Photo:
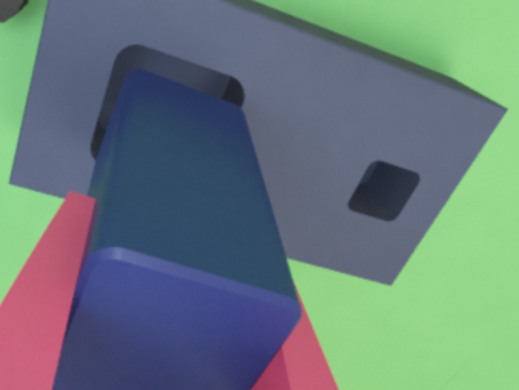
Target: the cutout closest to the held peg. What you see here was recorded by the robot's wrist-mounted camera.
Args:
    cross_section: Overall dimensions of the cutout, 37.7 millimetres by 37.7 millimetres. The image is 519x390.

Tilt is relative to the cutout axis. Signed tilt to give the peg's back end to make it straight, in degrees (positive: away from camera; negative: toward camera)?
-3.6°
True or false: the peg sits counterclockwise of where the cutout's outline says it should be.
False.
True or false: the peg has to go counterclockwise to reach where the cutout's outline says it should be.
True.
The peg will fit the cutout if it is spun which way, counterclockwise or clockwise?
counterclockwise
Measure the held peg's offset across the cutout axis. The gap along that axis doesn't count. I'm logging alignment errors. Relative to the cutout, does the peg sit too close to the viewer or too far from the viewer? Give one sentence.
It sits too far from the viewer.
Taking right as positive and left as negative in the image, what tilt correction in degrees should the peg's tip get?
-2.2°
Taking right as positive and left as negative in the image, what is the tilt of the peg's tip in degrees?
2.2°
